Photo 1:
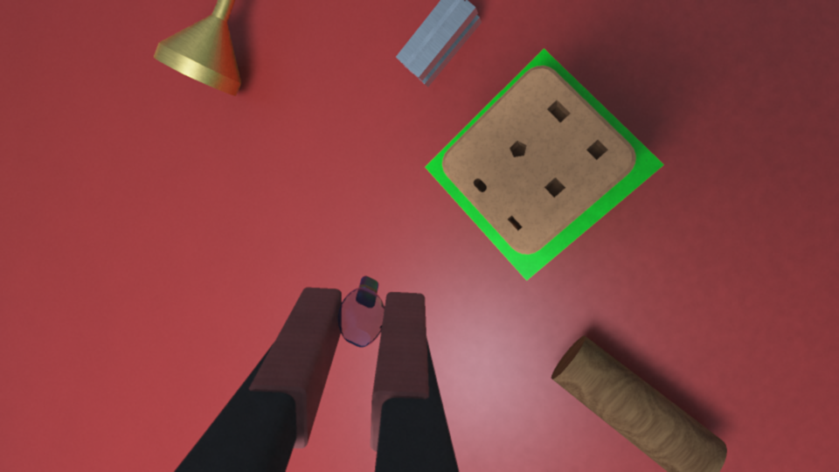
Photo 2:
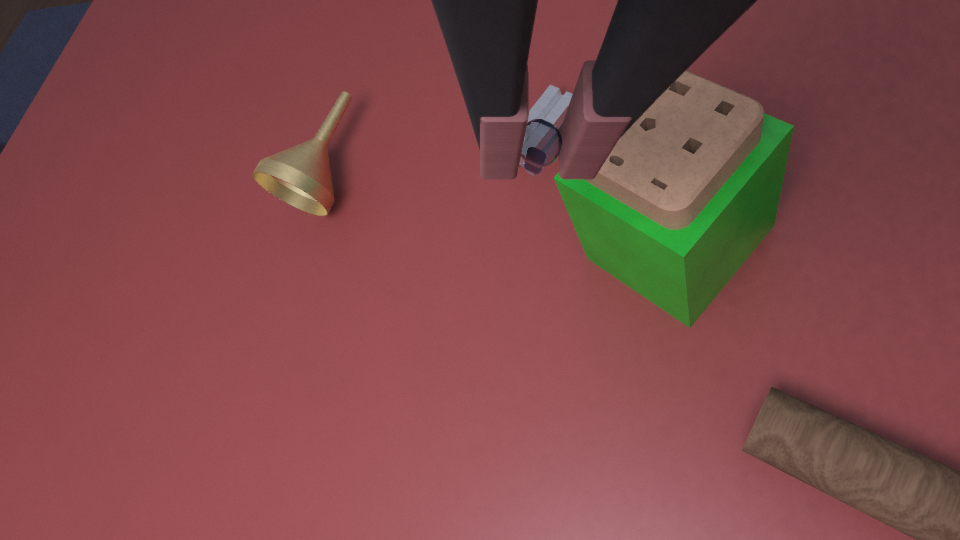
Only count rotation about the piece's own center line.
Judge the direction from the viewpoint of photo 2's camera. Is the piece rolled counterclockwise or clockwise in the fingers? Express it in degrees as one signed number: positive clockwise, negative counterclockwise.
26
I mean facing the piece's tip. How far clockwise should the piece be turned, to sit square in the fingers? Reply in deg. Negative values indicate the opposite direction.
26
